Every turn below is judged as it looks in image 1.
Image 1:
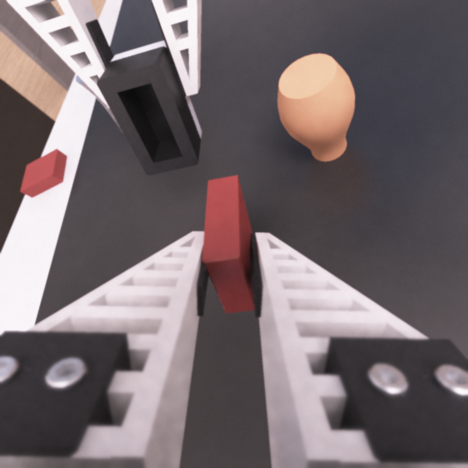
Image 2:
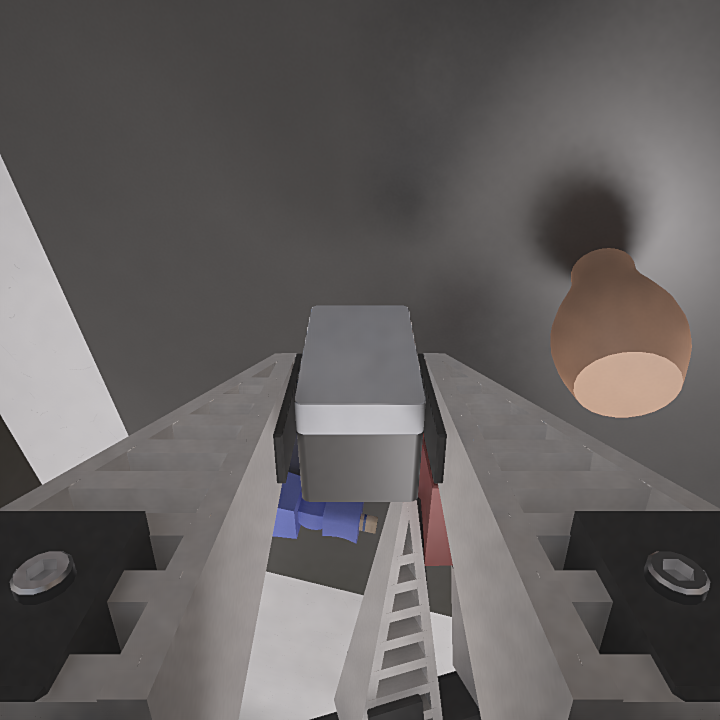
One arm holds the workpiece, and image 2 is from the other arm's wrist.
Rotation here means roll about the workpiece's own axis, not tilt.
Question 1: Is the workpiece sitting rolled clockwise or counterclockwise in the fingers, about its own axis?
counterclockwise

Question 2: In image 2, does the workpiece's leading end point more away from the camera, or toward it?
toward

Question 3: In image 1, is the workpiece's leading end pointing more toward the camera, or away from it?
away
